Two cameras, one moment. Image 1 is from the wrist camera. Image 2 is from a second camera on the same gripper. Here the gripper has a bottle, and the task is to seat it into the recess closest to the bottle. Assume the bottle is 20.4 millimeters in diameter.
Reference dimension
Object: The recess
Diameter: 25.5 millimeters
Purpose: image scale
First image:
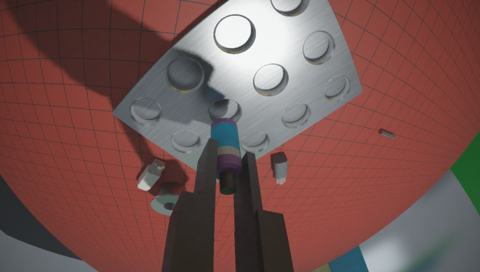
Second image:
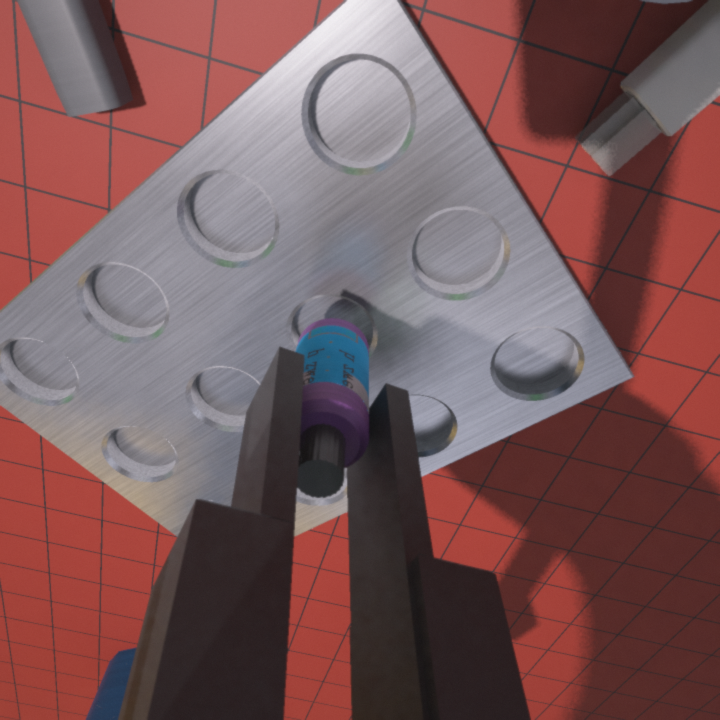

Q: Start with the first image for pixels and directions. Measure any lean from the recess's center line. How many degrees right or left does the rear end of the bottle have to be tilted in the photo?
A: 3° right.
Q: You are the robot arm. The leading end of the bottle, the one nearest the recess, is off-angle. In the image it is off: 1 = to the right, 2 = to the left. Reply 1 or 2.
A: 1
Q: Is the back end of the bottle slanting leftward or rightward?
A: It slants leftward.
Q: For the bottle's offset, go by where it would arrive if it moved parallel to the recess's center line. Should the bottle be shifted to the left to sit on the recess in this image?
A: No
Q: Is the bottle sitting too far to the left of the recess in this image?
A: Yes
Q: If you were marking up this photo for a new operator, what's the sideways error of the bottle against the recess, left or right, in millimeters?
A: Left, 2.1 mm
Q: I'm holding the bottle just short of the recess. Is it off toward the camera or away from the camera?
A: It's off away from the camera.
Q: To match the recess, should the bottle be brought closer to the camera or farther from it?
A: Closer
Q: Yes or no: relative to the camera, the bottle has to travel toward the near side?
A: Yes
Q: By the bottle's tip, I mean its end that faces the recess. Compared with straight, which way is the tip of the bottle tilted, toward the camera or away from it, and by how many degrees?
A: Toward the camera, 5°
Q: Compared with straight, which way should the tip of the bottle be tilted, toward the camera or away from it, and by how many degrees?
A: Away from the camera, 5°
